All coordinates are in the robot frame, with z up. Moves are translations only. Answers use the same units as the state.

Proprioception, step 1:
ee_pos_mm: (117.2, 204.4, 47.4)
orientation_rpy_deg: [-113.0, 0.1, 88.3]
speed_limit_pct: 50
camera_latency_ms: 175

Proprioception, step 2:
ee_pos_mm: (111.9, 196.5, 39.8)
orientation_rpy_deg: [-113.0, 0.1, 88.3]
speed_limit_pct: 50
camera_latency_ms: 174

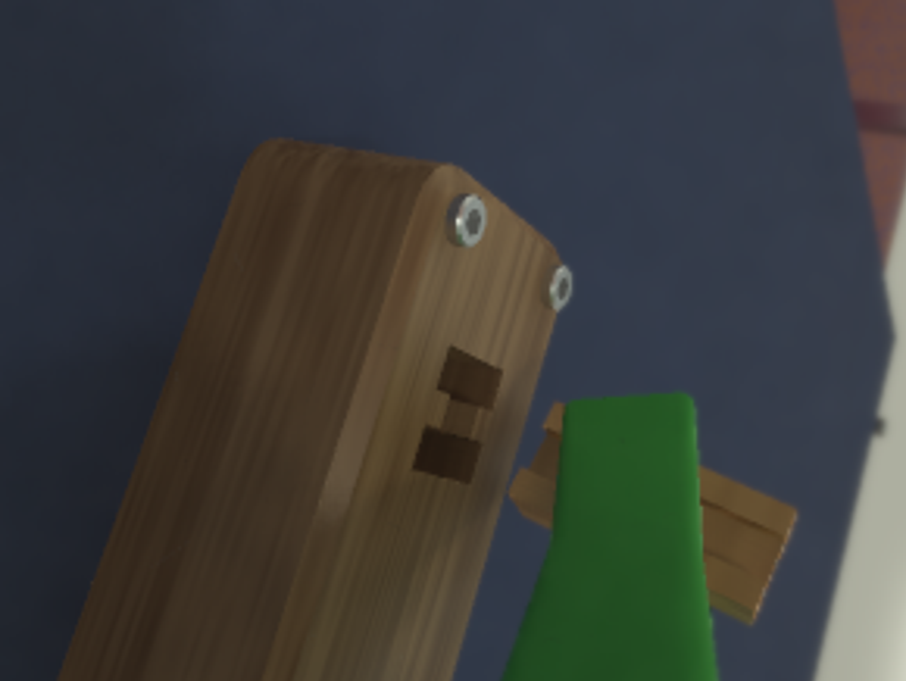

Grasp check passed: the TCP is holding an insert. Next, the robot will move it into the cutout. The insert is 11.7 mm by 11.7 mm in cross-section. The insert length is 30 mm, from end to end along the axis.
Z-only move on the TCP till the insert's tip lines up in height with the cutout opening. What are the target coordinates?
(111.9, 196.5, 35.4)
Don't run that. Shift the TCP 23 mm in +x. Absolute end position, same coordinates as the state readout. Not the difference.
(134.9, 196.5, 39.8)
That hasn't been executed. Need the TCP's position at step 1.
(117.2, 204.4, 47.4)
